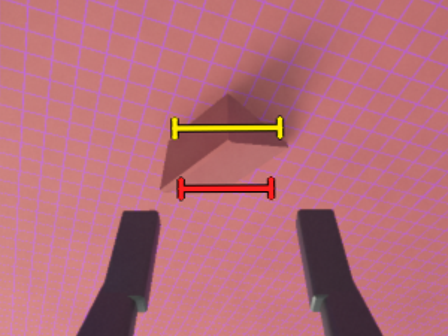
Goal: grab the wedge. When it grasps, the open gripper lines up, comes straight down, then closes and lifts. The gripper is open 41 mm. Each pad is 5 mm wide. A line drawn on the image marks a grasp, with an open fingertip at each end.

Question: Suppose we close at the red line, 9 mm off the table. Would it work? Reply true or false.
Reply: false
